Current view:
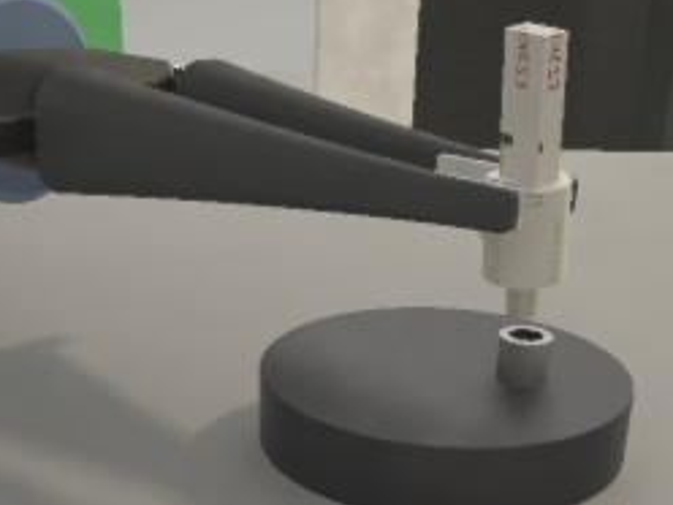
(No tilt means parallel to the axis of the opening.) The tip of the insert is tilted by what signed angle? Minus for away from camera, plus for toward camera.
-5°
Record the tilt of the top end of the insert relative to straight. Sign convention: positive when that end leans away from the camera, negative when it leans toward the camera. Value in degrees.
-5°
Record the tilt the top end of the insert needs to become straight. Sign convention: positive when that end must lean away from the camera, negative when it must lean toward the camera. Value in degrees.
5°
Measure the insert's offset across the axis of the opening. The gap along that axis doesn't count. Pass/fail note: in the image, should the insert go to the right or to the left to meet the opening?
To the right
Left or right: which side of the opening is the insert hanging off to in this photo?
left
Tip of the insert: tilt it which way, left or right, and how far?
3° to the left
